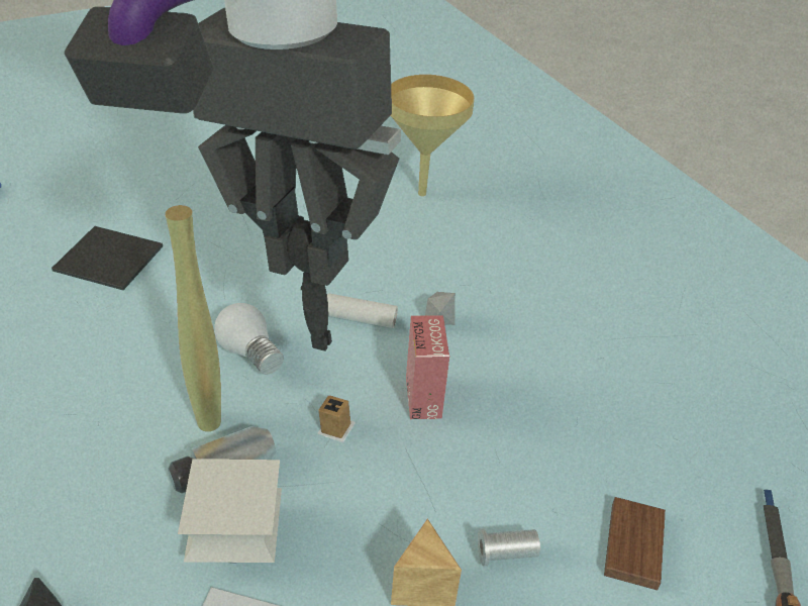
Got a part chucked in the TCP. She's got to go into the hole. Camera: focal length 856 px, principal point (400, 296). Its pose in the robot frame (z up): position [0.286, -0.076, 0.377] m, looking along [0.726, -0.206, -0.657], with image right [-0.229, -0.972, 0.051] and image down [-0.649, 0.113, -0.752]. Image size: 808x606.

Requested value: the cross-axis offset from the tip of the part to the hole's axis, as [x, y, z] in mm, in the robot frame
[3.6, -2.5, 0.0]
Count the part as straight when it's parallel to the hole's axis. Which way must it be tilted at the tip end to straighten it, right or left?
left
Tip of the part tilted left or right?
Right
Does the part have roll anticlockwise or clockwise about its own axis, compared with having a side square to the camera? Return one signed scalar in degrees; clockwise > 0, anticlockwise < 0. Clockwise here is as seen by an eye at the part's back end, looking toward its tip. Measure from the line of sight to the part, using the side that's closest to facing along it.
+33.4
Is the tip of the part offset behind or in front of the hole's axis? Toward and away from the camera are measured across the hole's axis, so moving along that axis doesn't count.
in front
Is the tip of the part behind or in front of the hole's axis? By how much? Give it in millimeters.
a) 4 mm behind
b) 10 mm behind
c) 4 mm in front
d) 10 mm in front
c
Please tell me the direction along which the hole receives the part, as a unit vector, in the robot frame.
[-0.05, -0.07, -1.00]
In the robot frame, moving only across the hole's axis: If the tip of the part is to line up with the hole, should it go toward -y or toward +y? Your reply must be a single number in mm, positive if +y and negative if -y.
-3
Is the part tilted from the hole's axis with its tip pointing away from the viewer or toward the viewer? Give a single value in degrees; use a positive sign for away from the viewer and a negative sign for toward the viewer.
+0.7
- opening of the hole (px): (333, 405)
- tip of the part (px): (322, 345)
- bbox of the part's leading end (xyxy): [313, 339, 331, 351]
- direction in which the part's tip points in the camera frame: [0.06, 0.76, 0.64]
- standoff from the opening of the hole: 49 mm
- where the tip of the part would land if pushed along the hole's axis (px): (330, 410)
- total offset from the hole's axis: 4 mm
